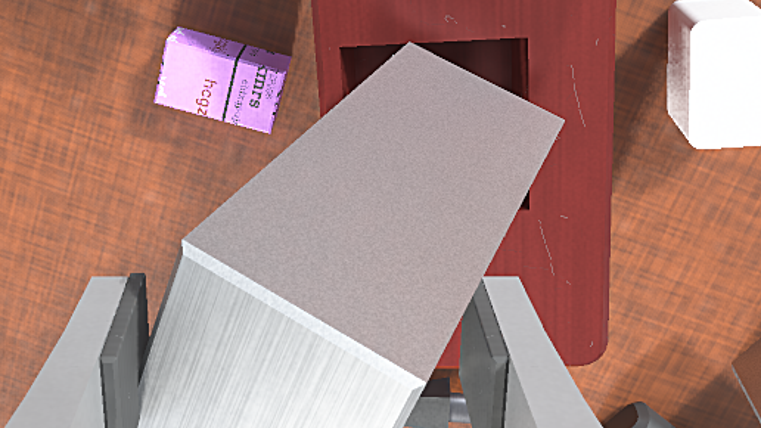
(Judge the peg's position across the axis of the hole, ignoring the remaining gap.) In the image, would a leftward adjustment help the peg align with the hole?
Yes

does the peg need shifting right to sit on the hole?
no

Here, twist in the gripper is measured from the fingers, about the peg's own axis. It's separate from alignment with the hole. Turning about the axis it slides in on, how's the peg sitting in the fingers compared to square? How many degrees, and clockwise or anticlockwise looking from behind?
20.1 degrees clockwise

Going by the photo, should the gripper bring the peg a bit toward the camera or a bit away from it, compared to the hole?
A bit toward the camera, 1.2 mm.

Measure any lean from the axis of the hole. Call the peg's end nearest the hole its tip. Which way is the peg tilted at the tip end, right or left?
Right

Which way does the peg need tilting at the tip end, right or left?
Left

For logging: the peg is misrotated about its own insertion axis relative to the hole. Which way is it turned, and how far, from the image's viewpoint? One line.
clockwise 25.3 degrees

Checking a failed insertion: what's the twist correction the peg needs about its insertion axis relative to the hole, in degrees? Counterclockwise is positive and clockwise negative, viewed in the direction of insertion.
25.3°
